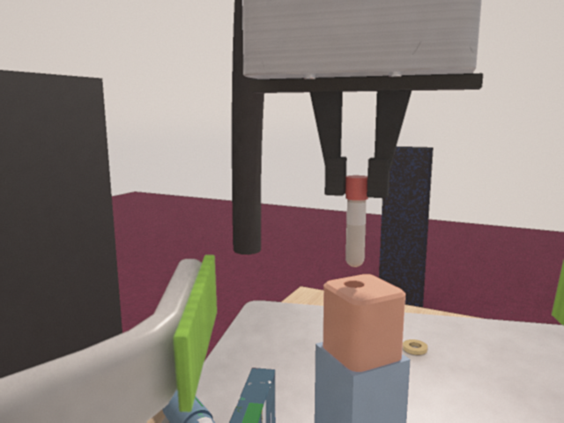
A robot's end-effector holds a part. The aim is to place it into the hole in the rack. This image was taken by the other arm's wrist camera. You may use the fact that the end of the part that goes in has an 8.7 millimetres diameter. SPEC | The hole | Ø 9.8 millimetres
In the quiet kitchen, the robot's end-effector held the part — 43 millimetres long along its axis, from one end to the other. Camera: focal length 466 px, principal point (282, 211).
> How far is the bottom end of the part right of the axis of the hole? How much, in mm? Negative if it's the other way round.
0.0

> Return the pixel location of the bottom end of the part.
(354, 266)

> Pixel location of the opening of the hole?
(354, 283)

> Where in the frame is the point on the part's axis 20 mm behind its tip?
(355, 225)

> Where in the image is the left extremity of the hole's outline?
(343, 283)

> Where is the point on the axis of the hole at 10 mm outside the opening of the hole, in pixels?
(354, 264)

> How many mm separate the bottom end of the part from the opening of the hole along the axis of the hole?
8.9 mm

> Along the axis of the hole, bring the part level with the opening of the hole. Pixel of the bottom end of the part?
(354, 283)

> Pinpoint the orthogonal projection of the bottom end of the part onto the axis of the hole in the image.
(354, 266)

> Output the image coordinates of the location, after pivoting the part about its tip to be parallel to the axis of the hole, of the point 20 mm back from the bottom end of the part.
(355, 225)
